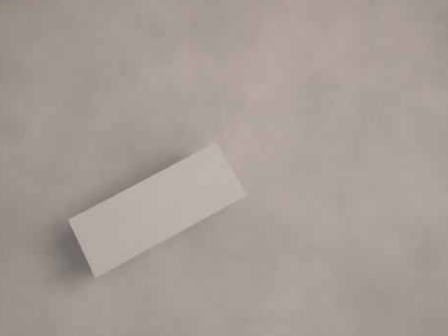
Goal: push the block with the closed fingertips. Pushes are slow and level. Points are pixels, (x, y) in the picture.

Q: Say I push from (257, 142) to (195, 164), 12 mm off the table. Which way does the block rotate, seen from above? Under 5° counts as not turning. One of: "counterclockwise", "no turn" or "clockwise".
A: counterclockwise

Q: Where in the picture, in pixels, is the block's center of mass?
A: (158, 210)

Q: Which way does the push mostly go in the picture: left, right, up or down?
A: left
